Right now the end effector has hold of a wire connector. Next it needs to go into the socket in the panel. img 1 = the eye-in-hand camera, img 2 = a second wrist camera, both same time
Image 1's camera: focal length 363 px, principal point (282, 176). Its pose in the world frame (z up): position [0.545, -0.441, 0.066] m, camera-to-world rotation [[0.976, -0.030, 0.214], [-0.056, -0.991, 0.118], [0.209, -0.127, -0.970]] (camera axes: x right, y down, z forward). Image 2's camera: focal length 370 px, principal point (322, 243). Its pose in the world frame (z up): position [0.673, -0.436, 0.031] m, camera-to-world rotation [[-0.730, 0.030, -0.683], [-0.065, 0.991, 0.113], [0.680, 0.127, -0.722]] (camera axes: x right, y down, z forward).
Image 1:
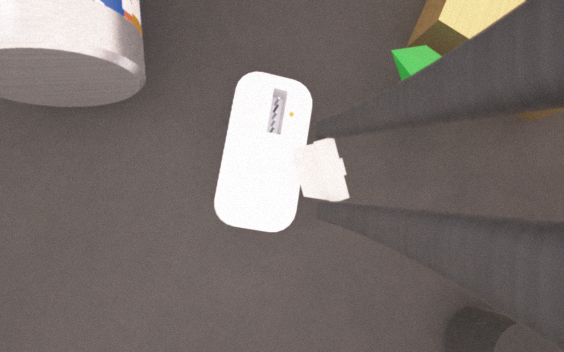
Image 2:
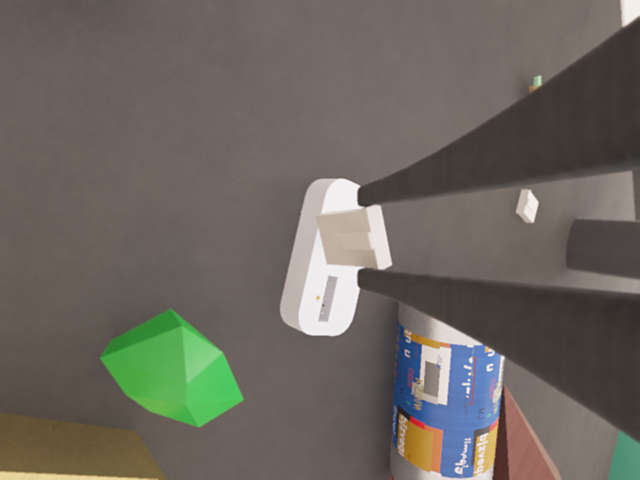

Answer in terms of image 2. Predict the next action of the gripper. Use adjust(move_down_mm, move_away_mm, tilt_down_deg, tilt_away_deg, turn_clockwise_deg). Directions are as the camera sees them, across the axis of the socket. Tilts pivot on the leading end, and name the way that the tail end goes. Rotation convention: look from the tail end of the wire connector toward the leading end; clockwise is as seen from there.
adjust(21.6, 13.8, 6, 6, 27)
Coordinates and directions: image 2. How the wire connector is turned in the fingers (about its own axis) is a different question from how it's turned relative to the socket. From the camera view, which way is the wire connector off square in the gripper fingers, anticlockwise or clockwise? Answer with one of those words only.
anticlockwise
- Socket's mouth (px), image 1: (277, 111)
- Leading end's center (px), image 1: (303, 171)
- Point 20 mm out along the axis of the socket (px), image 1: (289, 93)
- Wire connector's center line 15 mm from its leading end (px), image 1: (319, 170)
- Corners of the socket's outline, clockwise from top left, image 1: (273, 87), (288, 90), (280, 135), (266, 132)
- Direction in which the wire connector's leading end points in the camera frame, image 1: [-0.29, 0.00, 0.96]
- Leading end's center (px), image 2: (326, 238)
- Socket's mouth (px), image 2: (328, 299)
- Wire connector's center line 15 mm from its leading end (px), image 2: (355, 237)
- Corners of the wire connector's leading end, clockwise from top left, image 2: (314, 215), (326, 211), (337, 260), (325, 264)
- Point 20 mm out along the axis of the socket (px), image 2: (367, 312)
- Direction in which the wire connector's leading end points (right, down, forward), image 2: [-0.62, 0.00, 0.78]
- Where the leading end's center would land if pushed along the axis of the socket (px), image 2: (317, 236)
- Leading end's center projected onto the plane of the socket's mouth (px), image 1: (300, 172)
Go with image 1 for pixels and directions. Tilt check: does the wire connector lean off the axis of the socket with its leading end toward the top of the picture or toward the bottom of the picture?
Up
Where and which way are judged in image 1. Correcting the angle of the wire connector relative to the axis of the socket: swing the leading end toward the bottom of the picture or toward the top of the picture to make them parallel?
Down
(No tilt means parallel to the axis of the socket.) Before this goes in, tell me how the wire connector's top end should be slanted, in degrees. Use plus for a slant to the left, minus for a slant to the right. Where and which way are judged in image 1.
+5°
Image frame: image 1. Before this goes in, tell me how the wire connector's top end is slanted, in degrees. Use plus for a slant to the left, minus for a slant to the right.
-5°
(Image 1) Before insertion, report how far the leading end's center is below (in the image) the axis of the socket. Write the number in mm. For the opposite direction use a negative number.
+23.9
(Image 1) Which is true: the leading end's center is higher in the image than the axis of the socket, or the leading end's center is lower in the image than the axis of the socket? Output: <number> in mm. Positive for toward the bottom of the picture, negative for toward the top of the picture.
+23.9
